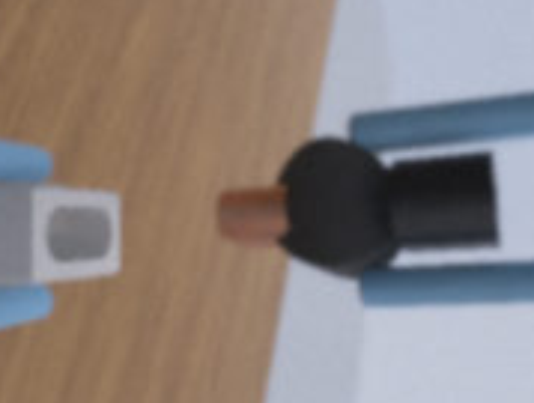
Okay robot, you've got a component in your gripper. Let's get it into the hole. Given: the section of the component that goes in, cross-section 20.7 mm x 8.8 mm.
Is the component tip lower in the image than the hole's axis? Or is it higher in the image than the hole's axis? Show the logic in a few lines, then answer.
Tip at (236, 221), hole at (81, 233)
Gap along the axis ≈ 19.9 mm
Pushed straight in, it lands at (136, 221)
Its miss has a component of 12.6 px up in the image
Scale that way ≈ 5.68 px/mm
Offset = 12.6 / 5.68 = 2.2 mm
Final answer: Higher
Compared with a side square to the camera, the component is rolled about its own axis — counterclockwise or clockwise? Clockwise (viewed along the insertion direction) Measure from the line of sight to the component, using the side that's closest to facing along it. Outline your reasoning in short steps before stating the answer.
Across its tip, its midline runs from (236, 198) to (236, 244)
Square to the camera, that would run from (234, 197) to (238, 244)
So it's rolled about 11° clockwise
Final answer: Clockwise
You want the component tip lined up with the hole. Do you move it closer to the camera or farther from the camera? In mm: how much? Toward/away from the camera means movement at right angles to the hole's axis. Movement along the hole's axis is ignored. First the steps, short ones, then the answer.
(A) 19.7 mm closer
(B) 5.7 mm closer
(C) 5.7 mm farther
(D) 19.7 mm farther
Tip at (236, 221), hole at (81, 233)
Gap along the axis ≈ 19.9 mm
Pushed straight in, it lands at (136, 221)
Its miss has a component of 54.7 px farther from the camera
Scale that way ≈ 2.77 px/mm
Offset = 54.7 / 2.77 = 19.7 mm
Final answer: A
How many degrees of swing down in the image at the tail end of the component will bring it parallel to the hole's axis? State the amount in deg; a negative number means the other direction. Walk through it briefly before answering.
Tip at (236, 221)
30 mm back along its center line: (407, 208)
If it were straight, that would be at (407, 220)
The difference has a component of 12.7 px up in the image
At about 6.07 px/mm, that's 12.7 / 6.07 = 2.1 mm
Its tail end leans asin(2.1 / 30) = 4° that way, so its tip points down in the image
Final answer: +4
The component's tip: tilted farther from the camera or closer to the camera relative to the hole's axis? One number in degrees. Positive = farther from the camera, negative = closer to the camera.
0
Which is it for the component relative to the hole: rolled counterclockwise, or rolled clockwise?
Clockwise
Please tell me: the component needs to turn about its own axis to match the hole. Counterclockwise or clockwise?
Counterclockwise
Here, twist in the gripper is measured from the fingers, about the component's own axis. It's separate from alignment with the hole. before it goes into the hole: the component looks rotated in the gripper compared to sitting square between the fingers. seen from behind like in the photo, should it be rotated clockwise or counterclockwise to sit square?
counterclockwise
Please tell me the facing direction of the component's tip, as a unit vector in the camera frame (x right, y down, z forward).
[-0.93, 0.07, 0.36]
